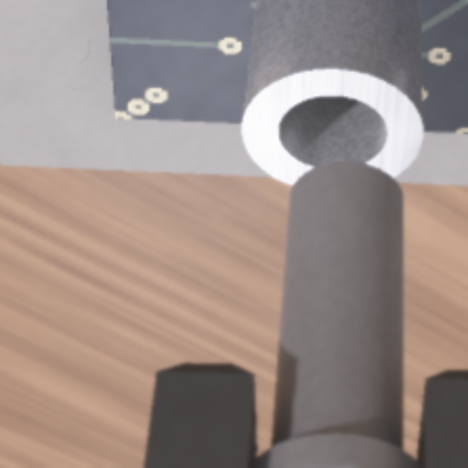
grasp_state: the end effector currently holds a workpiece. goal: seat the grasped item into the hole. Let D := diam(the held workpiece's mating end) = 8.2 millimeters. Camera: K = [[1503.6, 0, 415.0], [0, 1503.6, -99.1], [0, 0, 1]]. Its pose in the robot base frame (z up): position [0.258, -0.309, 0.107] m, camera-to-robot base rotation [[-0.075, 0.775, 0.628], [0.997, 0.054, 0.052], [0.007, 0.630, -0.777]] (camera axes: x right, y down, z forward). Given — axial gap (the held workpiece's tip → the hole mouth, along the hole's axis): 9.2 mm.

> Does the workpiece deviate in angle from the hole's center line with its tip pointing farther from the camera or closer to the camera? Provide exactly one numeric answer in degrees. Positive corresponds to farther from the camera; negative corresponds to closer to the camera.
0

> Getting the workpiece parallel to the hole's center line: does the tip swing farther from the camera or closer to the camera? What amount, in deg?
0°

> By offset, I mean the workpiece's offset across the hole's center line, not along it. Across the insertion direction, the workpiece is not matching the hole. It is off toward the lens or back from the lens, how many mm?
Toward the lens, 3.2 mm.

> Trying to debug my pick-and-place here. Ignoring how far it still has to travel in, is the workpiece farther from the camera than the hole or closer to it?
Closer

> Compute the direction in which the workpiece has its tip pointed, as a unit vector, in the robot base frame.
[0.00, 0.00, -1.00]

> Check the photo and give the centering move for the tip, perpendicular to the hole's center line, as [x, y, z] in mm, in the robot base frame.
[3.2, -1.2, 0.0]

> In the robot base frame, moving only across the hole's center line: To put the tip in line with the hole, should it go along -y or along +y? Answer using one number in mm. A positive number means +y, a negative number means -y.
-1.2
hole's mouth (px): (332, 133)
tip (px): (346, 199)
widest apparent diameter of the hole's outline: 110 px
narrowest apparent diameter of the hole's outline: 74 px
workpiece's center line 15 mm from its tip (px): (340, 383)
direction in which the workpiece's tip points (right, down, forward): [-0.01, -0.63, 0.78]
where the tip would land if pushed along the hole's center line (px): (350, 105)
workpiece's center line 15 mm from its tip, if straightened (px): (340, 383)
